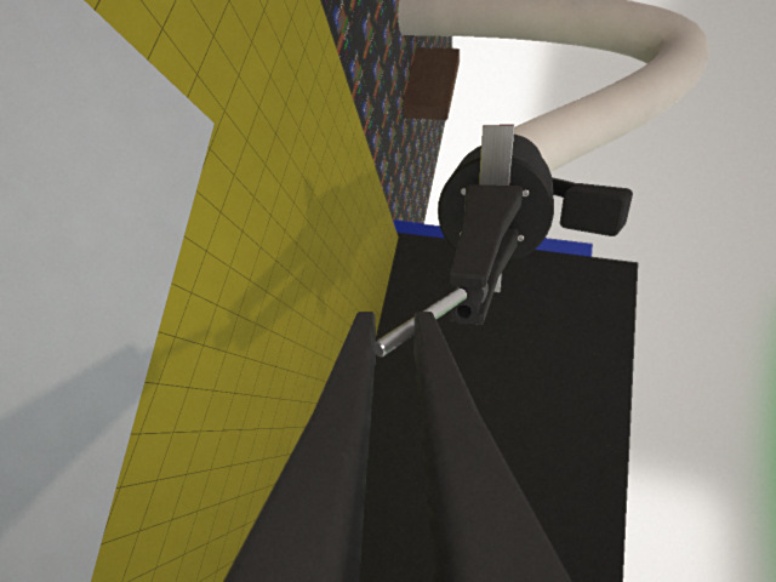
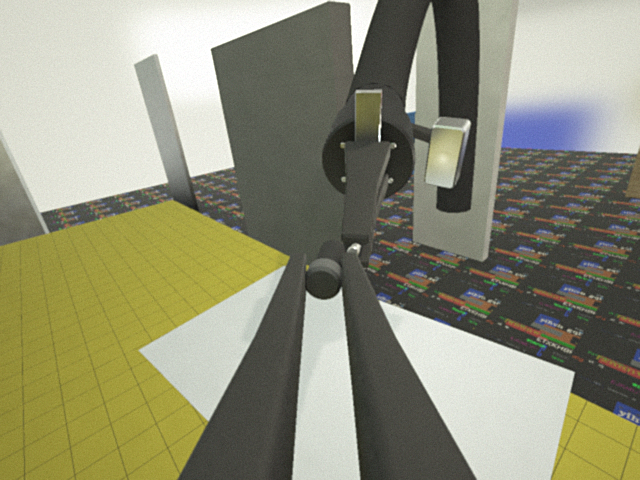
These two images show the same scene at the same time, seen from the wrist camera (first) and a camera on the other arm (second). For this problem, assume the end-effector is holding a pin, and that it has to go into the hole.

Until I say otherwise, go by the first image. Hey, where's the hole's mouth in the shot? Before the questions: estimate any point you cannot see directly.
[463, 312]
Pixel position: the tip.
[461, 294]
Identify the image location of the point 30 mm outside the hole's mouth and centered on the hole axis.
[451, 343]
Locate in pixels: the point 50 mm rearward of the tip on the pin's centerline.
[391, 340]
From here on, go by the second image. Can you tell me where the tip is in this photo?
[352, 252]
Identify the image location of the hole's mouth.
[332, 251]
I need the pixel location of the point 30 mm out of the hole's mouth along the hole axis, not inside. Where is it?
[339, 231]
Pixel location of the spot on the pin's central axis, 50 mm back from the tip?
[356, 247]
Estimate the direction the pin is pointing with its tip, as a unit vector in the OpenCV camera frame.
[-0.14, 0.03, -0.99]
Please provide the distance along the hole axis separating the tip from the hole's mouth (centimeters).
0.3 cm
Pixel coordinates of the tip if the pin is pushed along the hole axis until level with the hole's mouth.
[352, 254]
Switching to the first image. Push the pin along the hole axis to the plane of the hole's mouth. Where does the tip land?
[462, 292]
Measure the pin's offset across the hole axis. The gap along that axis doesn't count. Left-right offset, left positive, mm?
4 mm
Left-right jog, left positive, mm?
-4 mm
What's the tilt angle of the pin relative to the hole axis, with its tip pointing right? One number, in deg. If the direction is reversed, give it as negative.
18
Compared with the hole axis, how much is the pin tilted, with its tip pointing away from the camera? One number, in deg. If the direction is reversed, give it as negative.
-7
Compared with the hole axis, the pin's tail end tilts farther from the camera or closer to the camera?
farther
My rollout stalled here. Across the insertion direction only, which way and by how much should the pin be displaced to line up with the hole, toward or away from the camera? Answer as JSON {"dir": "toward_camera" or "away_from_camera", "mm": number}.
{"dir": "away_from_camera", "mm": 9}
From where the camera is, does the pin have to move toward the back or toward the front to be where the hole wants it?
back
